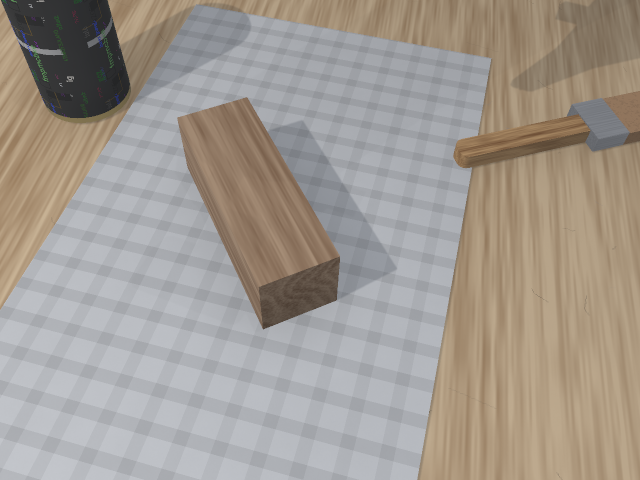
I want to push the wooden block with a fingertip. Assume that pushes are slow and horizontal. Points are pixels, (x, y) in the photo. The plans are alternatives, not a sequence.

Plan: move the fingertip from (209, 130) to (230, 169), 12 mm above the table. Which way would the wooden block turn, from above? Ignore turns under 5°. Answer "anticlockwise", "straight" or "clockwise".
straight

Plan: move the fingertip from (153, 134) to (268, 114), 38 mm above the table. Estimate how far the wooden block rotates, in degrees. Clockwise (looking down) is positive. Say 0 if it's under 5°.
39

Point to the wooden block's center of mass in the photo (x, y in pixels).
(254, 206)

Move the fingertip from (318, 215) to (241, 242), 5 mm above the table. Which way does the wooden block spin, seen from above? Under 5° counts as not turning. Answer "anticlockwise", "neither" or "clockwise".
clockwise

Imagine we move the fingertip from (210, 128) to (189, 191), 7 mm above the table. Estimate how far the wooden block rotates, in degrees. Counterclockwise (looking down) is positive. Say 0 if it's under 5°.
21

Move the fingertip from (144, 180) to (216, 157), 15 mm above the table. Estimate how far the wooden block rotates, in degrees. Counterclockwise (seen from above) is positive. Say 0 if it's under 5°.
-19

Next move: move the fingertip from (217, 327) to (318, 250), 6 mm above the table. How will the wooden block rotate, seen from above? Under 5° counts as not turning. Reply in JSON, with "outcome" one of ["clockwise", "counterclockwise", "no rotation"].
{"outcome": "counterclockwise"}

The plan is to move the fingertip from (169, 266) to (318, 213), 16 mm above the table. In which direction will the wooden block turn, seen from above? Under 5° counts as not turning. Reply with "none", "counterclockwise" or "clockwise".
counterclockwise

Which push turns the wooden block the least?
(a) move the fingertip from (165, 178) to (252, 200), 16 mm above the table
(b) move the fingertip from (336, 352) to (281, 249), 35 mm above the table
(b)

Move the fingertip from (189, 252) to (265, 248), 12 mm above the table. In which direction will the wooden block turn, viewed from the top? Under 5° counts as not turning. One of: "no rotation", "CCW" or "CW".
CCW
